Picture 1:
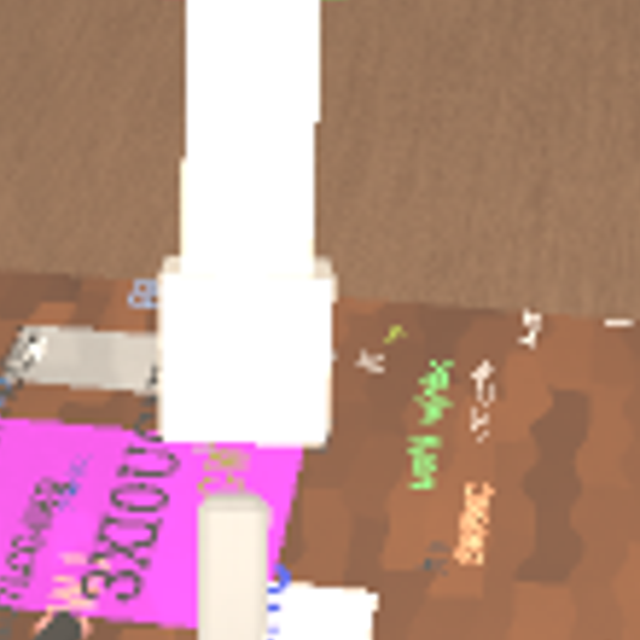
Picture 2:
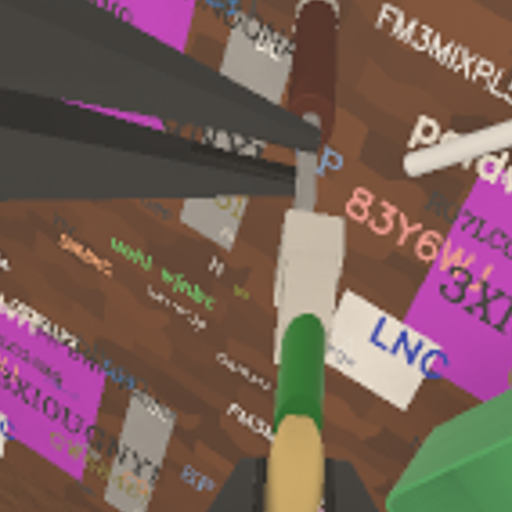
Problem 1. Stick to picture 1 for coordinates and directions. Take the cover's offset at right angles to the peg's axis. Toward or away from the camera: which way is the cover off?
Away from the camera

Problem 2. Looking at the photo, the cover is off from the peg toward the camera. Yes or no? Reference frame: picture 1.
No

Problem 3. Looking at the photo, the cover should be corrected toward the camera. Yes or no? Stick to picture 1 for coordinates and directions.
Yes
